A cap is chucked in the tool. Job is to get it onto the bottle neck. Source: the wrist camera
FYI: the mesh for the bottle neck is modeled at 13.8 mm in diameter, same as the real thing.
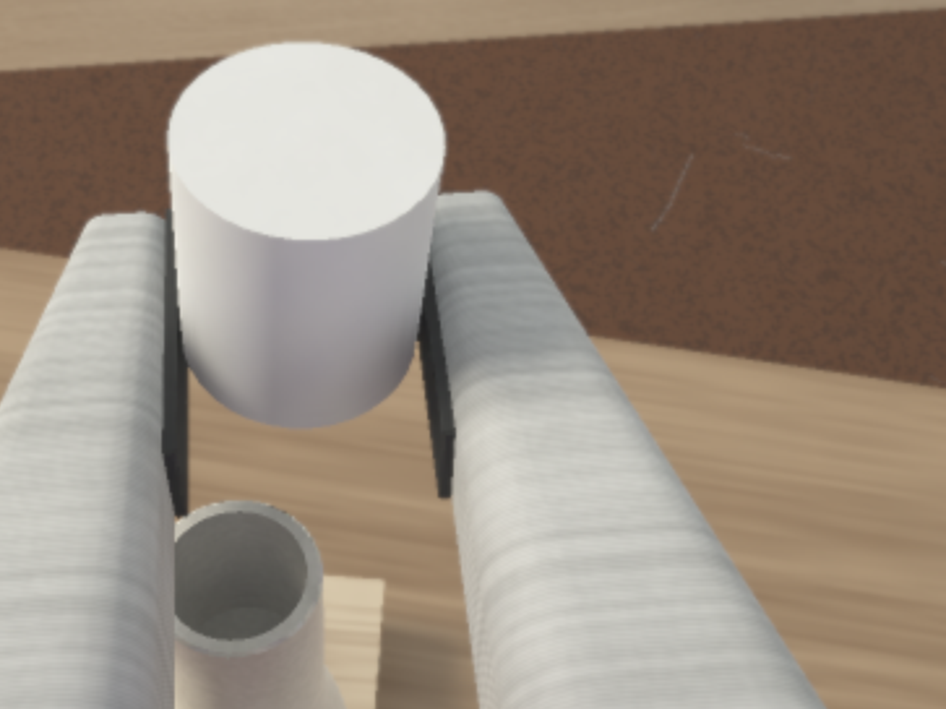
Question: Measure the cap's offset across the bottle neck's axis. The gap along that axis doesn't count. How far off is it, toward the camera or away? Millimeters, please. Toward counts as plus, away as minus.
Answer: -13 mm
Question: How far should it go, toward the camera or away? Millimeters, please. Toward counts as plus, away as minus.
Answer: +13 mm
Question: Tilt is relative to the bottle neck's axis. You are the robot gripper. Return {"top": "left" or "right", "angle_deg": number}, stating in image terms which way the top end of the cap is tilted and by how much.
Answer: {"top": "right", "angle_deg": 3}
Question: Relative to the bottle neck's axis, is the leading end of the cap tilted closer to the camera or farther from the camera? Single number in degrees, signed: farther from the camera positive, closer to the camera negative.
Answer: +2
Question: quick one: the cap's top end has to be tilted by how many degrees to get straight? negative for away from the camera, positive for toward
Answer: -2°
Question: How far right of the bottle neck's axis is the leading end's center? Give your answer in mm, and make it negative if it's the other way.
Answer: +6
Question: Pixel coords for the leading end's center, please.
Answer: [299, 332]
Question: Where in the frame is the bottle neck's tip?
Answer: [235, 573]
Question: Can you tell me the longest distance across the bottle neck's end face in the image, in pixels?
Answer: 177
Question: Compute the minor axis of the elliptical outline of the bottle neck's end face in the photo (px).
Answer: 156
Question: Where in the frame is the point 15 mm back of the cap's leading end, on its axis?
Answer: [304, 202]
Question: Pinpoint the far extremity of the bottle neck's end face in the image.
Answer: [231, 498]
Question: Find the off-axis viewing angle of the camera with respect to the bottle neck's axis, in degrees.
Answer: 29
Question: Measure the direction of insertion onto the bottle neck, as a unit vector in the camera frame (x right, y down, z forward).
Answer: [-0.02, 0.65, 0.76]
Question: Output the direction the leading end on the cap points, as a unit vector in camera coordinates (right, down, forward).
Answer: [-0.06, 0.63, 0.78]
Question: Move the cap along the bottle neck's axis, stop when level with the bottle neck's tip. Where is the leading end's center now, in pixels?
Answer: [302, 428]
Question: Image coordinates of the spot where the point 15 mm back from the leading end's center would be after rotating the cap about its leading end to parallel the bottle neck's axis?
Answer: [294, 197]
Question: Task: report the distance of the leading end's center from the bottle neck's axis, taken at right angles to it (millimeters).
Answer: 15
